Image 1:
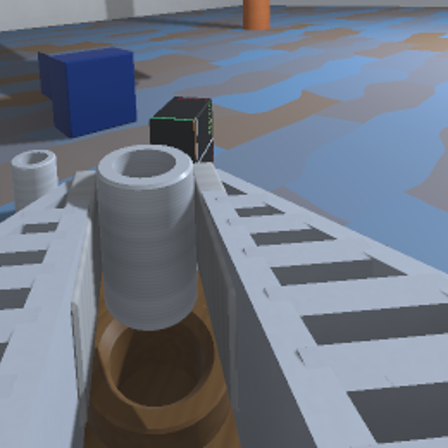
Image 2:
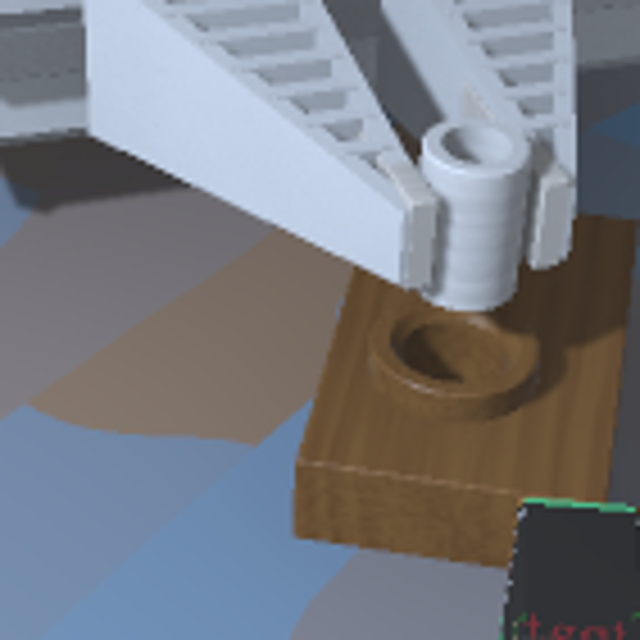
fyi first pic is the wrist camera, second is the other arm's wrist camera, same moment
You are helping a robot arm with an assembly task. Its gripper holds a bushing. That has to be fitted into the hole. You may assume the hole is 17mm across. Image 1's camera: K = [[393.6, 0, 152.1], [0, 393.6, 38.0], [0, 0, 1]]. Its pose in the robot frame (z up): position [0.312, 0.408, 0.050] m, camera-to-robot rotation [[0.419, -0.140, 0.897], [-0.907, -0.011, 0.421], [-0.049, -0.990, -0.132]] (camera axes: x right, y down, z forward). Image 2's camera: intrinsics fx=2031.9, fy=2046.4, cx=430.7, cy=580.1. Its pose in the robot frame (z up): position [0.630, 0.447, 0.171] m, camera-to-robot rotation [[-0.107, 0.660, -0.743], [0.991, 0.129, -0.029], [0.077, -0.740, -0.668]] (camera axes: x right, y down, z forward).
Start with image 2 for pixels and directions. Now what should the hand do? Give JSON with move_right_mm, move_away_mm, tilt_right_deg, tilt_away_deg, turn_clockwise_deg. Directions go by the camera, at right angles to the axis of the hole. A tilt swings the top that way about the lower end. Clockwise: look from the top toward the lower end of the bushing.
{"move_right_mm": -0.2, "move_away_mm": -0.3, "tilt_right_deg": 0, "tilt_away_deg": 0, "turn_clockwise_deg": 0}
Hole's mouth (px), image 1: [155, 347]
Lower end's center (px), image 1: [151, 290]
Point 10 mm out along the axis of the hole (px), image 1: [153, 296]
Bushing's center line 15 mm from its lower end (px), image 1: [146, 210]
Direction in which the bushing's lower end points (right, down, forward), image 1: [0.05, 0.99, 0.13]
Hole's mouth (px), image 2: [455, 342]
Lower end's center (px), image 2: [463, 280]
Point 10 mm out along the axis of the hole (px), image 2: [461, 289]
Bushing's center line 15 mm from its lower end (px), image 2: [472, 195]
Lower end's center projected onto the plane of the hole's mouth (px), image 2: [457, 341]
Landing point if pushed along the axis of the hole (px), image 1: [154, 348]
